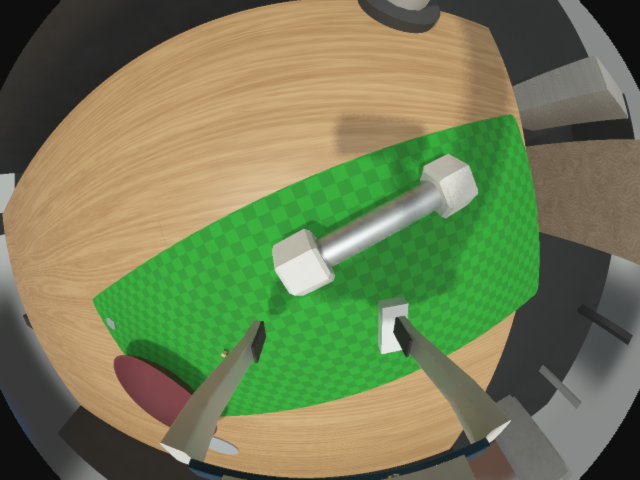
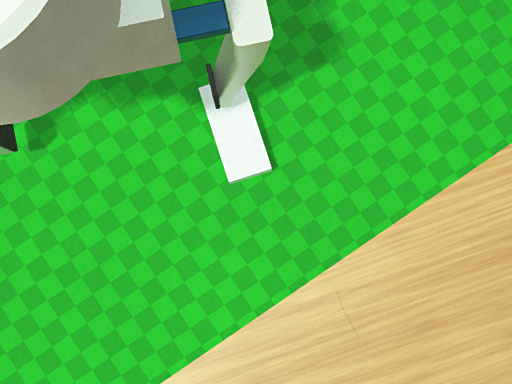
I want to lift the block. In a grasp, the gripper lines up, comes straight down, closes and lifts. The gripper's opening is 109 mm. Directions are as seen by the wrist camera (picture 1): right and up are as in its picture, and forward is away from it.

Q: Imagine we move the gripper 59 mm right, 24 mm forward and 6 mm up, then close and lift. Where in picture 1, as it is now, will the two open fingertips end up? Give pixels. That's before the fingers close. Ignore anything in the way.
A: (334, 314) and (439, 304)

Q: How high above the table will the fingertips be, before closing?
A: 6 mm

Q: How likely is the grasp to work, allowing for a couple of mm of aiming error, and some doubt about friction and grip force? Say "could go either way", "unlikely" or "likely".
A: likely

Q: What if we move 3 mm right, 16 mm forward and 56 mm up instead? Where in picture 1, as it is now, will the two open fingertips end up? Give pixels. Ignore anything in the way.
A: (270, 261) and (394, 258)

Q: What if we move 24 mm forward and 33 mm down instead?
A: (273, 349) and (383, 345)

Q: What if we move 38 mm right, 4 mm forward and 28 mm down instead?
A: (311, 357) and (426, 345)

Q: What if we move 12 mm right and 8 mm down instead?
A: (279, 338) and (405, 331)

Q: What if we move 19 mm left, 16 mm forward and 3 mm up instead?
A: (249, 318) and (369, 317)
